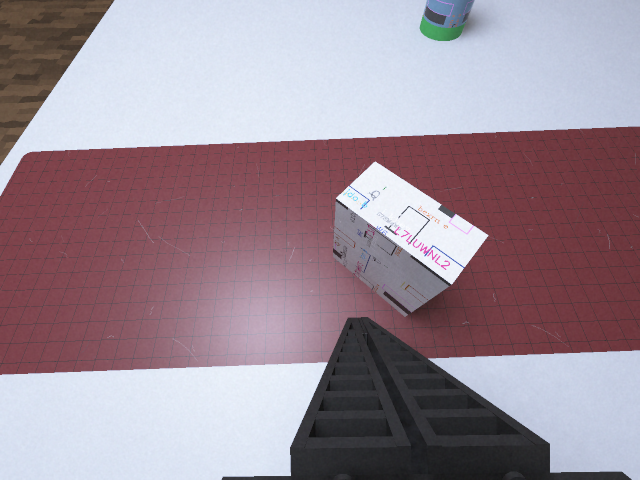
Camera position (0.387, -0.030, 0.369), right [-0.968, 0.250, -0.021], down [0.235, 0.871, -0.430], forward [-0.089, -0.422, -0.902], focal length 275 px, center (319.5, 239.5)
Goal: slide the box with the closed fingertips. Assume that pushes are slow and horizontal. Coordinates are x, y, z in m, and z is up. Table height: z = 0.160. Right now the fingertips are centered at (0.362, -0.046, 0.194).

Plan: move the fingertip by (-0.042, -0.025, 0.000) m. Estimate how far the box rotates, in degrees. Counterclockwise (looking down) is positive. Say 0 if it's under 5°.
27
